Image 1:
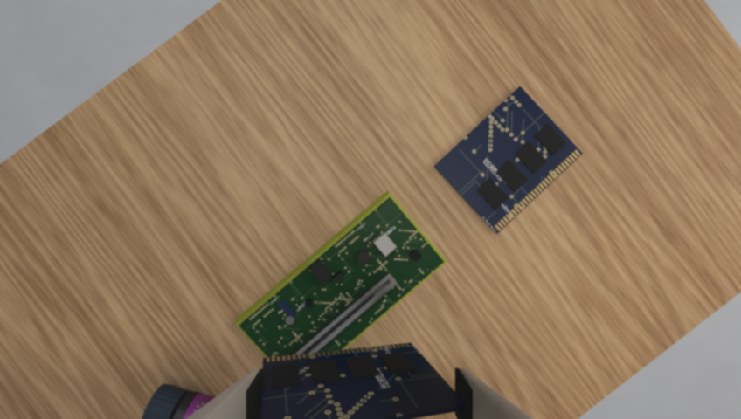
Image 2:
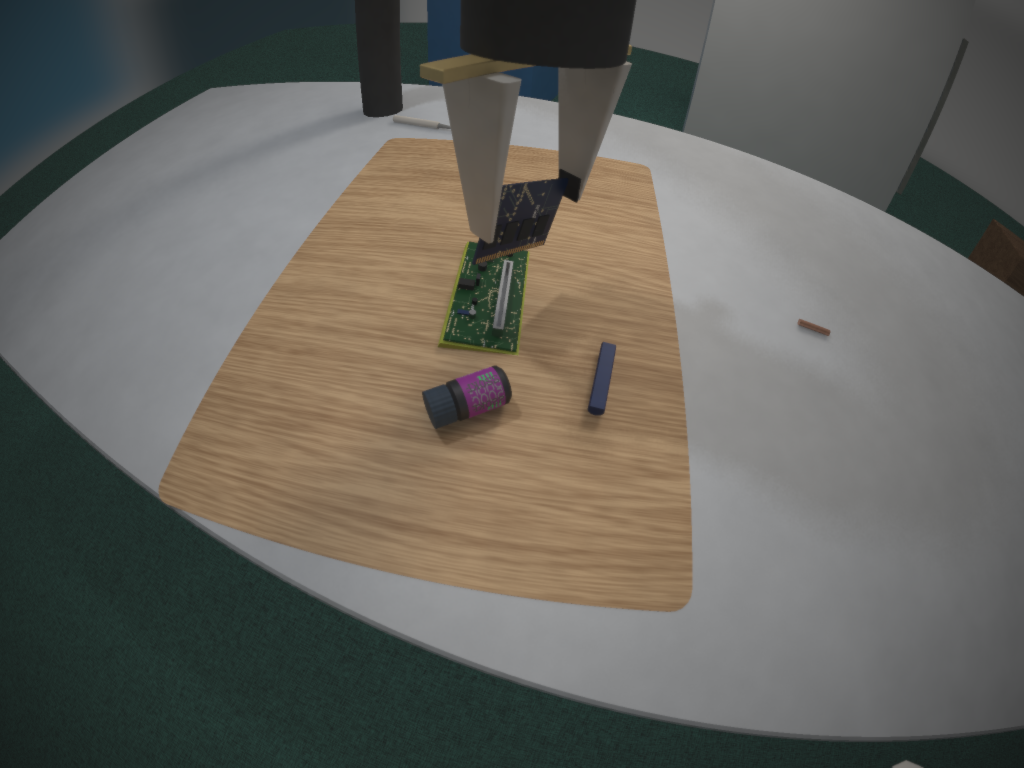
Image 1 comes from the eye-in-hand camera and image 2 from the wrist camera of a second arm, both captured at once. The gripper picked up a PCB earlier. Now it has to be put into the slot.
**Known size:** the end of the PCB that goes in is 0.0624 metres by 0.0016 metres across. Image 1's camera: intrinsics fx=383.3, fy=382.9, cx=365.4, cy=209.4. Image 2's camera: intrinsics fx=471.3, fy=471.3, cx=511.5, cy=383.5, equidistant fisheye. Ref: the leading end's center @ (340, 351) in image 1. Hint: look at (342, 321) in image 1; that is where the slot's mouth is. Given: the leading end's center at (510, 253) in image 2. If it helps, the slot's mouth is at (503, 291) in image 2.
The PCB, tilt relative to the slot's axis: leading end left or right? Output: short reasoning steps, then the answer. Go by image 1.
Leading end at (340, 351)
30 mm back along its center line: (356, 389)
If it were straight, that would be at (340, 389)
The difference has a component of 16.1 px right
At about 2.95 px/mm, that's 16.1 / 2.95 = 5.5 mm
Its back end leans asin(5.5 / 30) = 11° that way, so its leading end points left
Answer: left
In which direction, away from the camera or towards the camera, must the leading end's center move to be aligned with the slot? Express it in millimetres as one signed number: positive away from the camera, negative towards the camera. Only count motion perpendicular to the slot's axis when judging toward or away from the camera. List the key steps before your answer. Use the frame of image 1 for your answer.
Image 1: leading end at (340, 351), slot at (342, 321)
Image 2: leading end at (510, 253), slot at (503, 291)
Let g be the gap along the axis, d the offset away from image 1's camera, and s the offset to the right in image 1
s ≈ -1.1 mm
In image 1 it looks 11.9 mm out along the axis: 0.34 g + 0.94 d + 0.01 s = 11.9
In image 2 it looks 23.7 mm out along the axis: 0.75 g - 0.42 d + 0.52 s = 23.7
Solving: g = 32.8 mm, d = 0.8 mm
Answer: -0.8
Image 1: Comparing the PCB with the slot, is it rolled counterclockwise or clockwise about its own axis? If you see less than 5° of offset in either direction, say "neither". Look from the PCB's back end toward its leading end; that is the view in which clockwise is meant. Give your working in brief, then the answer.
Across its leading end, its midline runs from (265, 359) to (408, 344)
Matched to the slot, that would run from (284, 404) to (393, 301)
So it's rolled about 40° clockwise
Answer: clockwise
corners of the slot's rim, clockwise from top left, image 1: (294, 360), (387, 280), (390, 283), (297, 362)
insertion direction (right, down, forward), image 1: [-0.07, -0.06, 1.00]
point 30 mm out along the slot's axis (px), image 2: (510, 255)
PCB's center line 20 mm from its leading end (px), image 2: (520, 225)
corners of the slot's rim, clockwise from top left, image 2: (507, 263), (509, 263), (500, 325), (497, 324)
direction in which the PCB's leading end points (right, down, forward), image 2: [-0.28, 0.66, 0.69]
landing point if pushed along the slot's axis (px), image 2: (503, 293)
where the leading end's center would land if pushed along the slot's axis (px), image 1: (340, 323)
